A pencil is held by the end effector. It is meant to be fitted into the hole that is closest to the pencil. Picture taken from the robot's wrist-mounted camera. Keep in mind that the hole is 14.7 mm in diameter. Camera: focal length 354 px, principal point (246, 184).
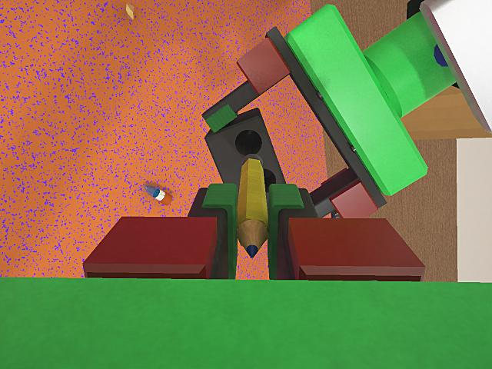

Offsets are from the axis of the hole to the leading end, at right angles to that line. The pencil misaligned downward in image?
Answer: Yes
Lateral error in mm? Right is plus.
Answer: 2.3 mm
